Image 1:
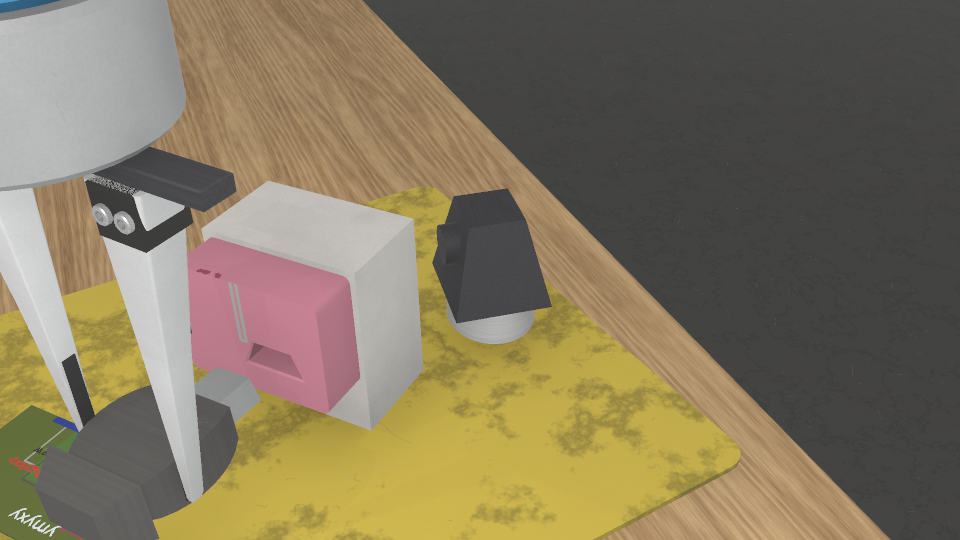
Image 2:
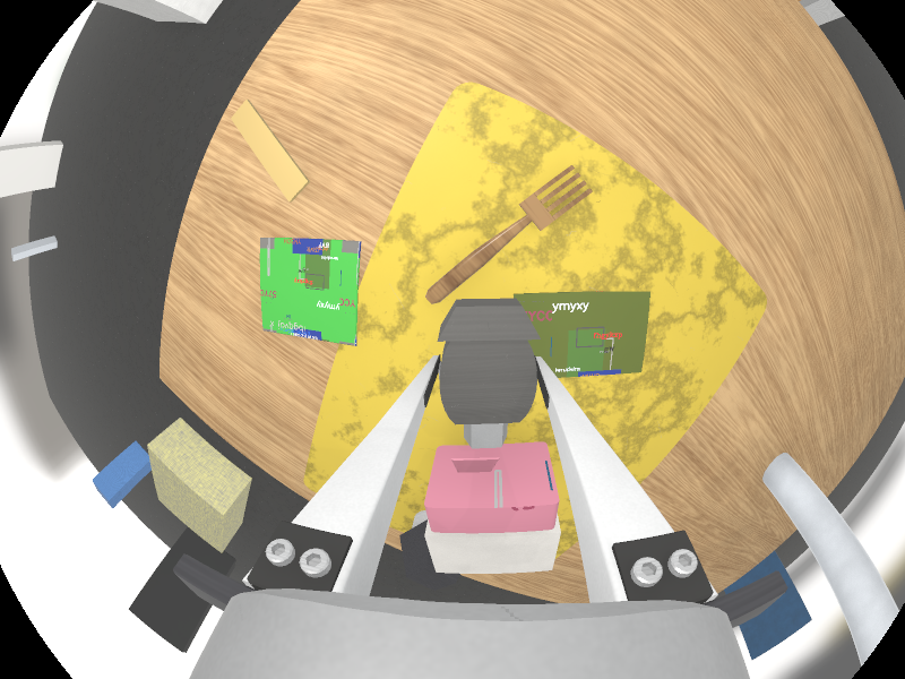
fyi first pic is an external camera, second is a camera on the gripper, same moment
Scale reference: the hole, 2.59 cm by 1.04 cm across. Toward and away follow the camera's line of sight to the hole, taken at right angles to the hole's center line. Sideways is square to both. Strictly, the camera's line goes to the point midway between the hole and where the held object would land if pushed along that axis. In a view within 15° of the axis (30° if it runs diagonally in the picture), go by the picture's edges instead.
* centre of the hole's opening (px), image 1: (272, 360)
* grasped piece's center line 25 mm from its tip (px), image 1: (187, 421)
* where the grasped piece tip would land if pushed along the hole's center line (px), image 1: (259, 359)
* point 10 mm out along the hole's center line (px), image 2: (473, 451)
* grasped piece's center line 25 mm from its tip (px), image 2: (486, 403)
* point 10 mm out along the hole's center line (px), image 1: (256, 376)
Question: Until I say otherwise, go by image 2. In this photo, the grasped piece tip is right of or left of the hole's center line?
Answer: right
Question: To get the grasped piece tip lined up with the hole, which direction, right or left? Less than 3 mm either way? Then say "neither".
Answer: left
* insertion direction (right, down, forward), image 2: [0.09, 0.93, 0.36]
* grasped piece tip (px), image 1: (235, 381)
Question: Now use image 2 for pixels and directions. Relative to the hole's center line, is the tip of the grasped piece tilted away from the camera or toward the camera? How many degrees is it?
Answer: 0.2° away
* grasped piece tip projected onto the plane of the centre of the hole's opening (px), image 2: (487, 462)
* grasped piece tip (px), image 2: (486, 443)
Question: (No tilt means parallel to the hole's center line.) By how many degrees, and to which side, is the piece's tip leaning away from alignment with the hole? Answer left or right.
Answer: 3.8 degrees, left
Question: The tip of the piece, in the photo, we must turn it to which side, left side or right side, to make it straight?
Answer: right
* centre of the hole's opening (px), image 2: (474, 465)
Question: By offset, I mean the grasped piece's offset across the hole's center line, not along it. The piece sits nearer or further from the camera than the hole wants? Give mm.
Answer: Further, 2 mm.
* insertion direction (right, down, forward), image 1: [0.46, -0.51, 0.73]
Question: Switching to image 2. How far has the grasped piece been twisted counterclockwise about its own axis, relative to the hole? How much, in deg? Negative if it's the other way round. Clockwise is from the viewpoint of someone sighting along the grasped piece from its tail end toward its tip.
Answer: 4.6
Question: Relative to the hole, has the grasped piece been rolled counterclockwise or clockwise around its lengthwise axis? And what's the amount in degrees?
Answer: 4.6° counterclockwise
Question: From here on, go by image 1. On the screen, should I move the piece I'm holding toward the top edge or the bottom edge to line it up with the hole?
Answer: bottom
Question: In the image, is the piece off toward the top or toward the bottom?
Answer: Top
